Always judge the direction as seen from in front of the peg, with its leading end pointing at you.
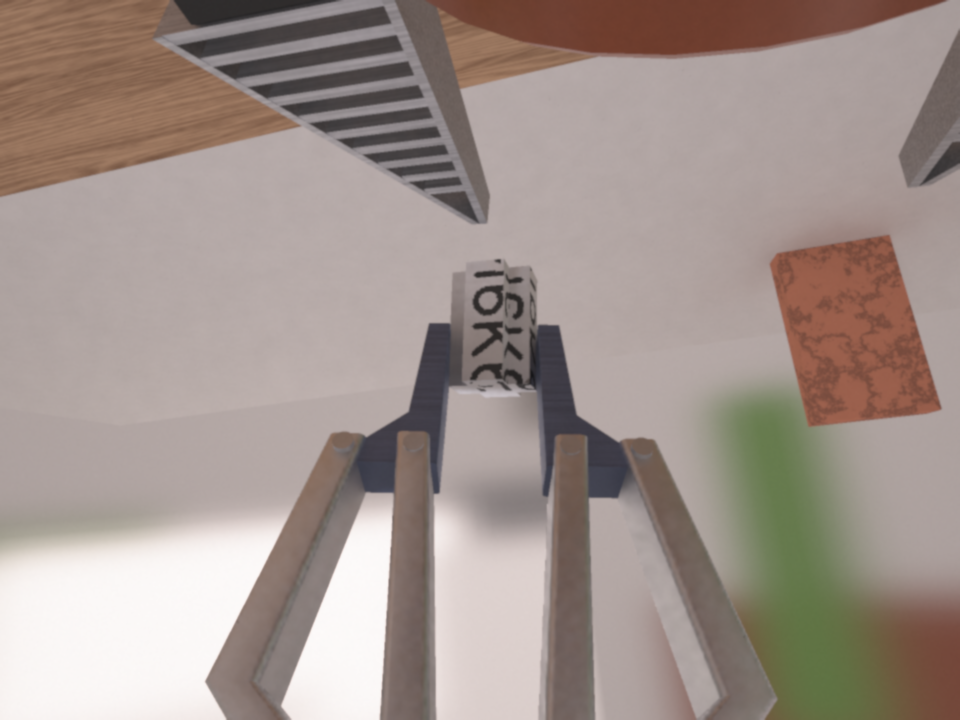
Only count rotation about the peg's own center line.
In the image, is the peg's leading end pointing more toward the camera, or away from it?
away

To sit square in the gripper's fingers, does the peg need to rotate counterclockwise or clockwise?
counterclockwise
